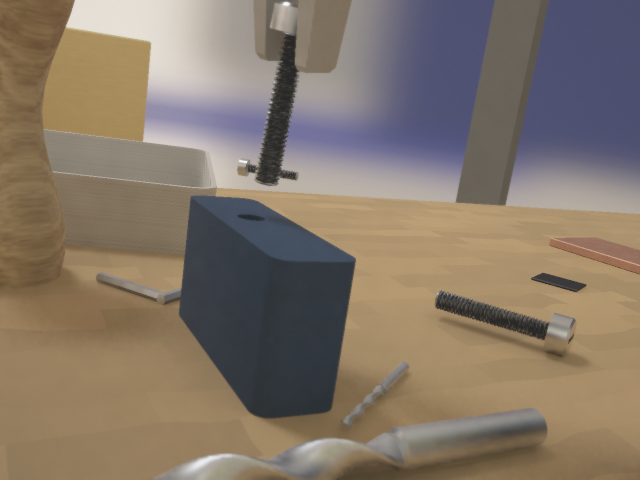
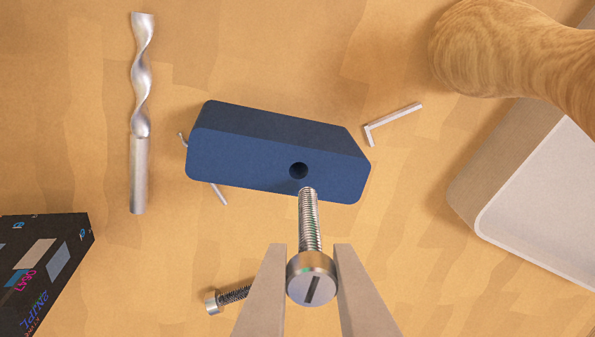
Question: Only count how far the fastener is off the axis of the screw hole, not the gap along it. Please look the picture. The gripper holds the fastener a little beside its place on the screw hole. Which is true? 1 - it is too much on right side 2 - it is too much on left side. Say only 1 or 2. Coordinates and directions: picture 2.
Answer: 1

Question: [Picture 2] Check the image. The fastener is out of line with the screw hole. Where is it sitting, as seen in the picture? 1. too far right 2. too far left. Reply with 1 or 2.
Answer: 1

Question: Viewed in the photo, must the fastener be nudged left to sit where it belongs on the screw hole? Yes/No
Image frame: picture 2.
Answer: Yes

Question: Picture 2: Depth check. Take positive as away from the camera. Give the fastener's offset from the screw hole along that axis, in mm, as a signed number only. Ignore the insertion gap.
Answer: +6

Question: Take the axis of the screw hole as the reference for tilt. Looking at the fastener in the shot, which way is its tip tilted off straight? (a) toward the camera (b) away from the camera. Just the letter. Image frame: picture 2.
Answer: b

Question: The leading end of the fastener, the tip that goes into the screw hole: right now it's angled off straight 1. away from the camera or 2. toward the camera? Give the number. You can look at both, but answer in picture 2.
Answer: 1

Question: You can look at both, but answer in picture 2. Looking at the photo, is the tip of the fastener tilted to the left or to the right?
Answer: To the right.

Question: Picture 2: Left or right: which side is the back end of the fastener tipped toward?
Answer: Left
